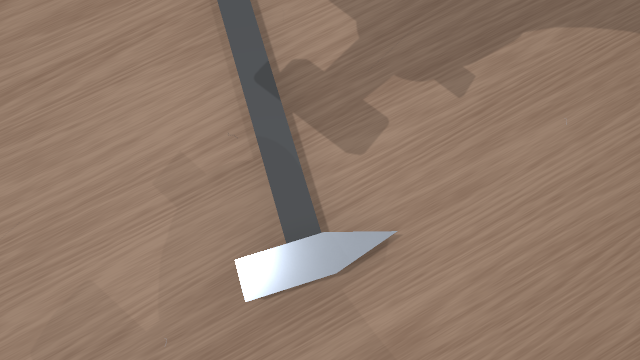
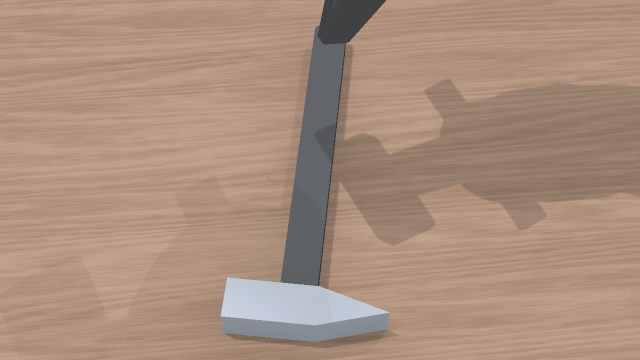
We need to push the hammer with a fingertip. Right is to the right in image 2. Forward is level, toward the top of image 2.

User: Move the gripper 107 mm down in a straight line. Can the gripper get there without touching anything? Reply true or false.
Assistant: false
